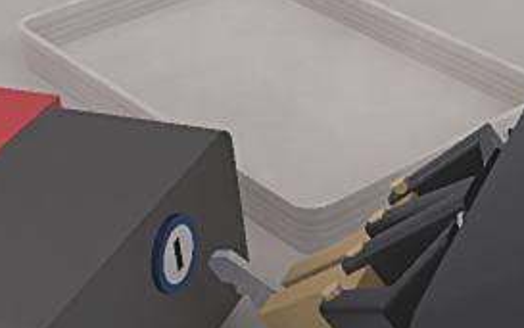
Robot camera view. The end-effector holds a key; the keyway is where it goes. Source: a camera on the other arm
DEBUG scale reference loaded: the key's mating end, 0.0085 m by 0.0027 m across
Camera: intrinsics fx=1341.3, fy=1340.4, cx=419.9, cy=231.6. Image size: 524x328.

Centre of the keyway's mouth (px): (178, 254)
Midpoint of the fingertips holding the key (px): (302, 322)
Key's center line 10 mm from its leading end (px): (246, 280)
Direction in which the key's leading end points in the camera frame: [-0.82, -0.57, -0.07]
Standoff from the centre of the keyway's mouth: 8 mm
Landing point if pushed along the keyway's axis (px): (182, 251)
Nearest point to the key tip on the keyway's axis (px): (208, 259)

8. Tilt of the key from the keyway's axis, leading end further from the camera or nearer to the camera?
Nearer

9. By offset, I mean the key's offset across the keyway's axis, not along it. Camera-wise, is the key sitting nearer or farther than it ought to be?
farther

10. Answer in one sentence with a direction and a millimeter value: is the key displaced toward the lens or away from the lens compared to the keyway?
It is displaced 2 mm away from the lens.

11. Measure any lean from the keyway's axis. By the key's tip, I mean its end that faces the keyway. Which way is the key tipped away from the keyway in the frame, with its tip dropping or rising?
rising
